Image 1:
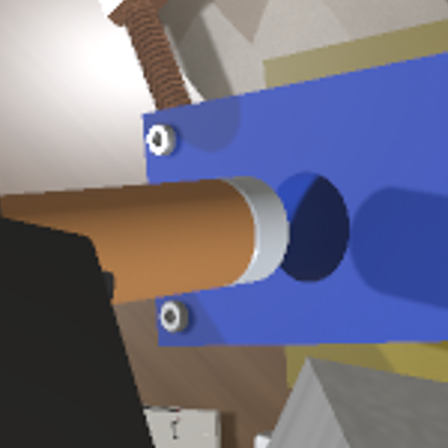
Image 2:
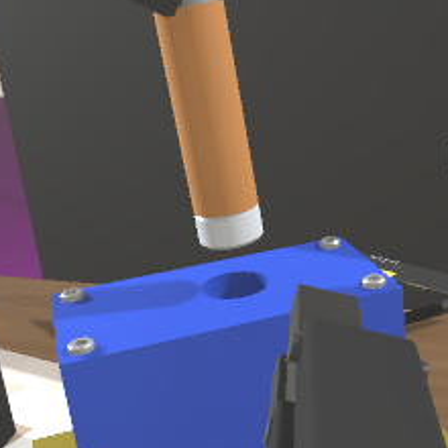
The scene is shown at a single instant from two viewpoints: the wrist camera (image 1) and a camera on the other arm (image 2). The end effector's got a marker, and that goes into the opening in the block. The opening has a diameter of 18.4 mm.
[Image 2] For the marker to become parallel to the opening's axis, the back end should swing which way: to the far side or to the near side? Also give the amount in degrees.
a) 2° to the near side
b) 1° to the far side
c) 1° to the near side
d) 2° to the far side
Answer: a
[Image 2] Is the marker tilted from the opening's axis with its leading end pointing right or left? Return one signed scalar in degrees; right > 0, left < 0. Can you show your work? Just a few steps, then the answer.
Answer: Leading end at [232, 239]
50 mm back along its center line: [196, 46]
If it were straight, that would be at [208, 45]
The difference has a component of 12.3 px left
At about 4.17 px/mm, that's 12.3 / 4.17 = 2.9 mm
Its back end leans asin(2.9 / 50) = 3° that way, so its leading end points right
Answer: 3
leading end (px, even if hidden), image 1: [251, 228]
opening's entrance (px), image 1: [306, 227]
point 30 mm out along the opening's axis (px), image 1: [177, 236]
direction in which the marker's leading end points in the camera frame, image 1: [0.81, -0.01, 0.59]
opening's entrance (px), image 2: [235, 284]
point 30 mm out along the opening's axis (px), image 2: [221, 177]
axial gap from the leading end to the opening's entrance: 13.0 mm
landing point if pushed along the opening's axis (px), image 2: [237, 284]
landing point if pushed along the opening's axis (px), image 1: [303, 224]
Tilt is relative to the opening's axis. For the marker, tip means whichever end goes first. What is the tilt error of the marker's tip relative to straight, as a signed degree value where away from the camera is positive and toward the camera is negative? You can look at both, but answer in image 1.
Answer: +3°
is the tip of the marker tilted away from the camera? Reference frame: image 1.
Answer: yes
